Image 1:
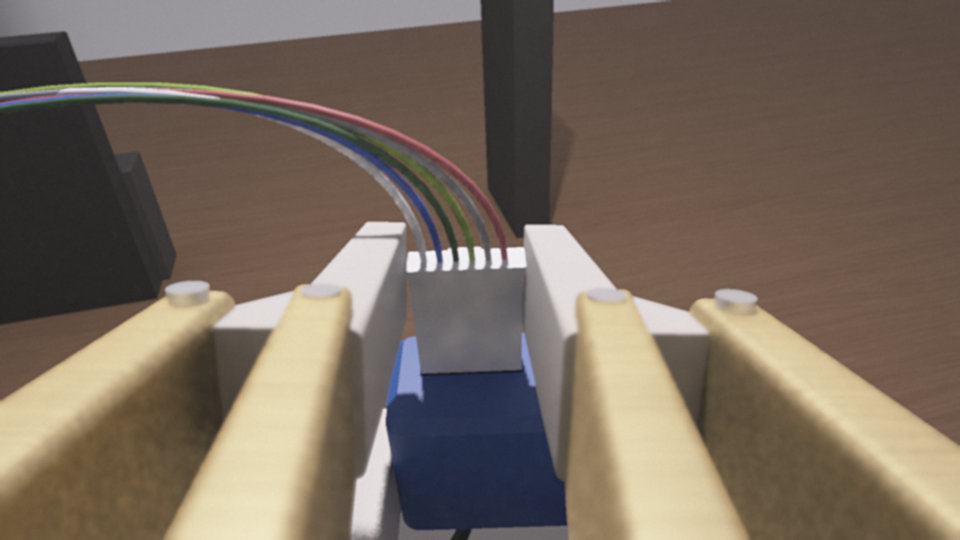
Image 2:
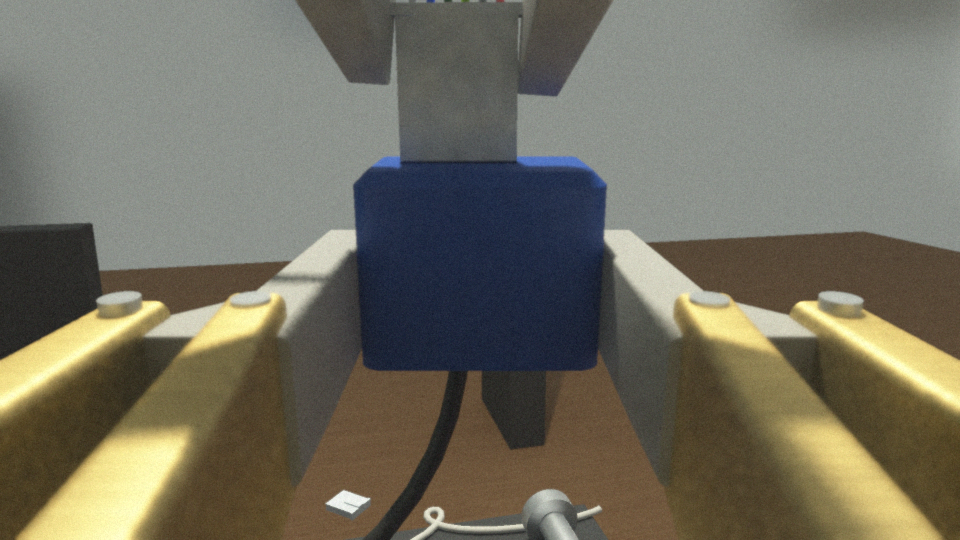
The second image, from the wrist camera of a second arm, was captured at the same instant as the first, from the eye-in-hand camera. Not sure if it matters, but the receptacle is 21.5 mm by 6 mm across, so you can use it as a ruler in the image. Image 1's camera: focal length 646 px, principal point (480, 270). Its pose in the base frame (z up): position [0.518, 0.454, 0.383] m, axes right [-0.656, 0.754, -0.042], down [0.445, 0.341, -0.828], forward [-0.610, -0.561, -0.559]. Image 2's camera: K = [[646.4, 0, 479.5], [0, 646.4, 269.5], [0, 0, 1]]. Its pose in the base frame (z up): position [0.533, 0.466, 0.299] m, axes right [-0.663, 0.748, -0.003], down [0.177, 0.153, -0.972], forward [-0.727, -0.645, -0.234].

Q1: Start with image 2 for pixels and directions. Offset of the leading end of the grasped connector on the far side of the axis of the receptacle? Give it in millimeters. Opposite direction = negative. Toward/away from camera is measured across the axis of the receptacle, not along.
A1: 0.1
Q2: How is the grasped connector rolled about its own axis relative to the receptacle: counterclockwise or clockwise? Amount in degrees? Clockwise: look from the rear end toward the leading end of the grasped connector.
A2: 0 deg
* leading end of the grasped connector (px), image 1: (471, 363)
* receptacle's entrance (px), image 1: (471, 363)
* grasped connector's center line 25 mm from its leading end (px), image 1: (464, 267)
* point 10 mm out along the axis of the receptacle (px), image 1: (469, 328)
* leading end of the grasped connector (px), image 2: (458, 160)
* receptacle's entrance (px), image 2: (458, 161)
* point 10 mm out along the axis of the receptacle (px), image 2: (458, 105)
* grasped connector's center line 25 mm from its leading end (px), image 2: (457, 15)
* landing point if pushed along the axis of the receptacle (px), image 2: (458, 161)
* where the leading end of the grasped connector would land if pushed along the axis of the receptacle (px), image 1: (471, 363)
